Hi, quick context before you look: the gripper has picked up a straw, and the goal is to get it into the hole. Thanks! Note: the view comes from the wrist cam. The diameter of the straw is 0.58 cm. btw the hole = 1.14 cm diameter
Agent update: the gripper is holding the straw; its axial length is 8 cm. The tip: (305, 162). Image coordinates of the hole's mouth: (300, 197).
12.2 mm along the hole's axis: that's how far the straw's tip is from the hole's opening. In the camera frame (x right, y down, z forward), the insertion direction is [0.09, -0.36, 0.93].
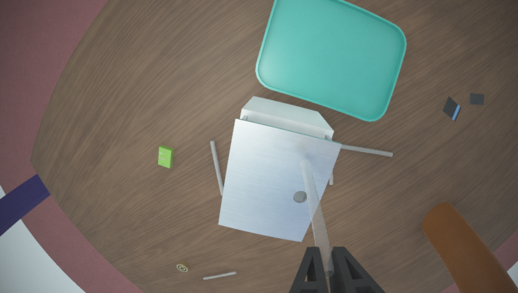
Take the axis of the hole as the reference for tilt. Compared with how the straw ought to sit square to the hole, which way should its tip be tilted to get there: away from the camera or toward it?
Away from the camera
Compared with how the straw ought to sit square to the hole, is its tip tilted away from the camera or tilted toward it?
Toward it
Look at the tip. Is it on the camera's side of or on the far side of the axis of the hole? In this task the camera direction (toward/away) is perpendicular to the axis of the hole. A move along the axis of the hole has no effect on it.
Camera's side
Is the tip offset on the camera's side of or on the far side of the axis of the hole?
Camera's side
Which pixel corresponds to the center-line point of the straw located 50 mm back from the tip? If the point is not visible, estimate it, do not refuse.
(317, 218)
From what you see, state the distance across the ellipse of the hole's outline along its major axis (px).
15 px
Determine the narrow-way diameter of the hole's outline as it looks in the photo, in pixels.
12 px
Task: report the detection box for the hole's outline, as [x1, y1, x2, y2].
[293, 190, 307, 202]
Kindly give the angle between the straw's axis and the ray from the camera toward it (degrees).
33°
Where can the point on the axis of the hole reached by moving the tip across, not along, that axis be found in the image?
(301, 206)
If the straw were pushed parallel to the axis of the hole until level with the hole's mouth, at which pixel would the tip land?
(303, 155)
